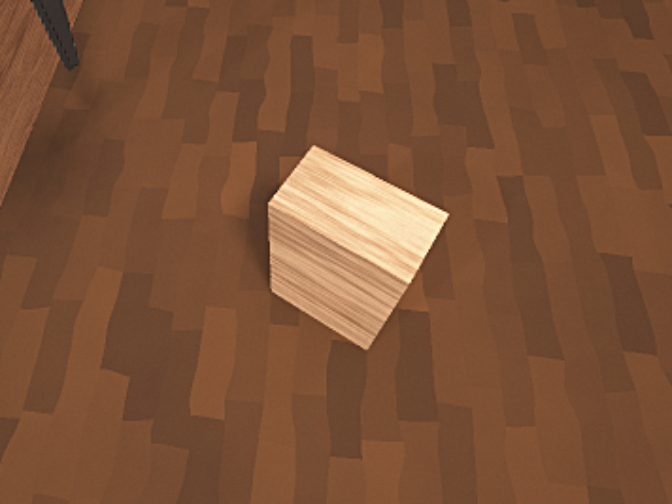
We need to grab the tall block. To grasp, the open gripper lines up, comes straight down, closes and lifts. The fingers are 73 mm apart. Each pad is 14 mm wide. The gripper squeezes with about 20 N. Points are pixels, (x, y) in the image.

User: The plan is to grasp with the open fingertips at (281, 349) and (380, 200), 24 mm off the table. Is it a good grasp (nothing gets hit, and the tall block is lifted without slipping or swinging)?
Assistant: Yes.
